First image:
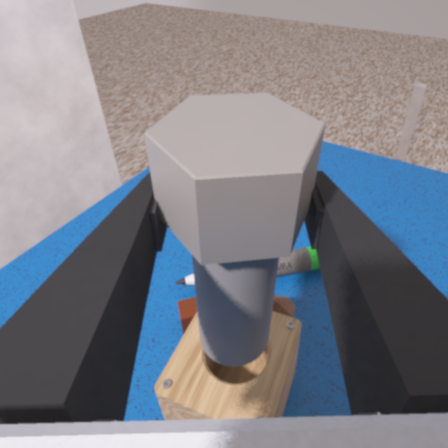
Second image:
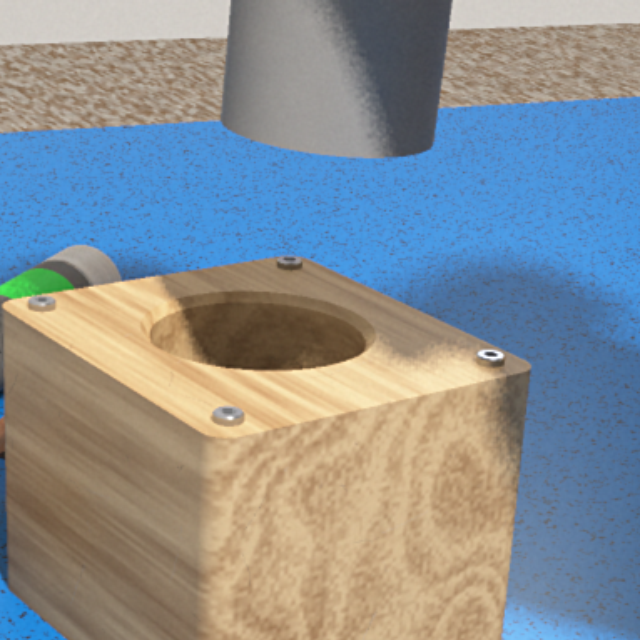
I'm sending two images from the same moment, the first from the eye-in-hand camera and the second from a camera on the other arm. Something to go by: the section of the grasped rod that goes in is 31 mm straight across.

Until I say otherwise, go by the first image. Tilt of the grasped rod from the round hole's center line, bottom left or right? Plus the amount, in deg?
2° left
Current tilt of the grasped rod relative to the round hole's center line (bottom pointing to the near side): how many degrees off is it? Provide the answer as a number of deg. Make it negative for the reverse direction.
-2
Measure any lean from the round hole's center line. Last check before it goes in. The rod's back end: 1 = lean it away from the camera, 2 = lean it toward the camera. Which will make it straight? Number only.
1
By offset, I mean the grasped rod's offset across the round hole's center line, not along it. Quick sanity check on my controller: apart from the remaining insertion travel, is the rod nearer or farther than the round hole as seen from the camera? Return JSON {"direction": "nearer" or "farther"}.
{"direction": "nearer"}
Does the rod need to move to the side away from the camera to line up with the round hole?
Yes
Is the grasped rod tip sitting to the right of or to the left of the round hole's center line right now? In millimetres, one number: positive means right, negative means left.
-1
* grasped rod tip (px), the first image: x=234, y=332
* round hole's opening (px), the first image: x=236, y=349
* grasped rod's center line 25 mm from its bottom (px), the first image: x=235, y=298
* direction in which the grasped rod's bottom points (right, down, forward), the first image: [-0.03, 0.77, 0.63]
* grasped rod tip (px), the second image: x=327, y=130
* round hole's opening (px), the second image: x=258, y=328
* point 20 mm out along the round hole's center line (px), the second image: x=263, y=203
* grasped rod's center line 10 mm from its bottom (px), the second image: x=334, y=61
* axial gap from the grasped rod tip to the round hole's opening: 33 mm
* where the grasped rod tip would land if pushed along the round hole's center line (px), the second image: x=315, y=343
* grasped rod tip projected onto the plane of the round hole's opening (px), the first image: x=236, y=369
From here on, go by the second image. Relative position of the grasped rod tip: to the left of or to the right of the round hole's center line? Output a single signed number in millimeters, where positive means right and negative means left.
9
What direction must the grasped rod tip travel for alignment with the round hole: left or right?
left
